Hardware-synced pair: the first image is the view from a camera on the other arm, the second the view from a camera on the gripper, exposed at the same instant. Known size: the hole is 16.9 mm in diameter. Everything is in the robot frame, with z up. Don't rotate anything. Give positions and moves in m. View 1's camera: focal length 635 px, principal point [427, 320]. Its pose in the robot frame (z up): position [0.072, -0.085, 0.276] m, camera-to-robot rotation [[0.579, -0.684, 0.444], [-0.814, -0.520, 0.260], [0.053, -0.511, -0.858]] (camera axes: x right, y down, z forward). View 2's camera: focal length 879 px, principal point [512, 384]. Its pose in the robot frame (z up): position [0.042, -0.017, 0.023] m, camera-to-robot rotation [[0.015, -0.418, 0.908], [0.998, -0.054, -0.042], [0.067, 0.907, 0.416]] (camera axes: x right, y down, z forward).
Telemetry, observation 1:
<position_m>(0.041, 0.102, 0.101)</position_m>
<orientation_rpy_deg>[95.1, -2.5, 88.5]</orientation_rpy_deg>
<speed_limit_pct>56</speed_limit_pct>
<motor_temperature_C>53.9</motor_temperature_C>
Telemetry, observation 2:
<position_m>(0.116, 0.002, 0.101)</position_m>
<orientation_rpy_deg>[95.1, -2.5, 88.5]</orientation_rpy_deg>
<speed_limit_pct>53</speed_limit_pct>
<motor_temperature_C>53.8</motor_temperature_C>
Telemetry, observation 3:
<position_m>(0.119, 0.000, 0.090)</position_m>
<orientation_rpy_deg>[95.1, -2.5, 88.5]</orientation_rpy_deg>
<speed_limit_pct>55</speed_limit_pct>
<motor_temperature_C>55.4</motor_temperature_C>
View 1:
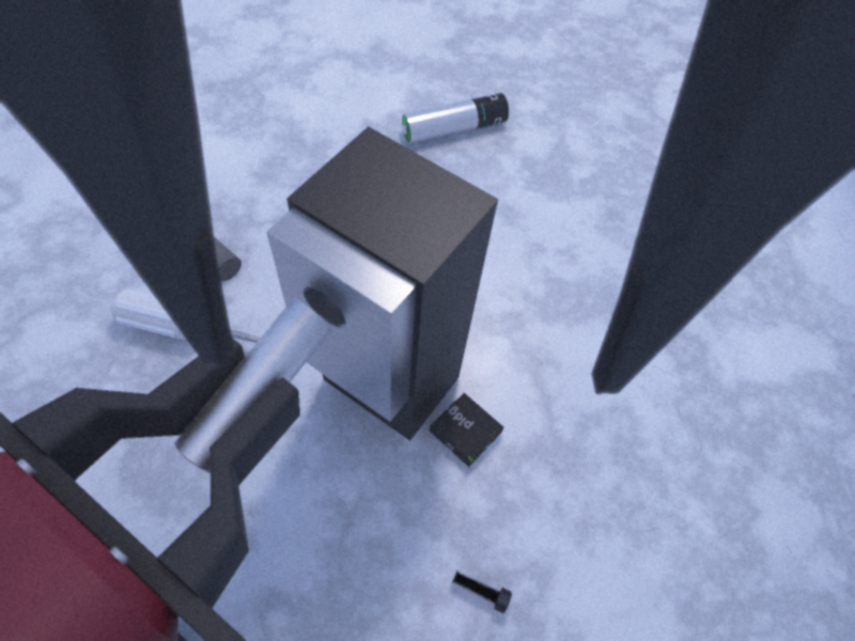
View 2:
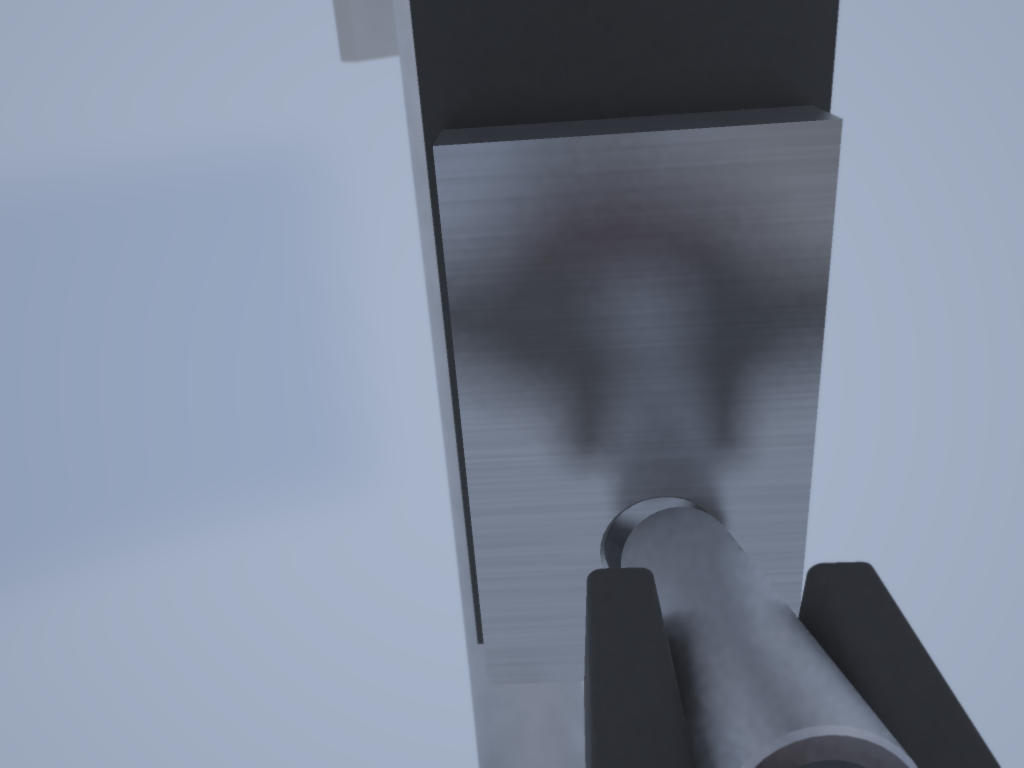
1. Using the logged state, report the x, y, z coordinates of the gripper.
(0.119, 0.000, 0.090)
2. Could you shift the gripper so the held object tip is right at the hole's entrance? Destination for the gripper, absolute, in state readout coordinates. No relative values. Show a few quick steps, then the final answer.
Now at (0.119, 0.000, 0.090)
Move by (0.004, -0.002, 0.000)
x: 0.119 + 0.004 = 0.123
y: 0.000 - 0.002 = -0.002
z: 0.090 + 0.000 = 0.090
Answer: (0.123, -0.002, 0.090)
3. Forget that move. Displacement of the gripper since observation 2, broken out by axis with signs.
(0.003, -0.002, -0.011)
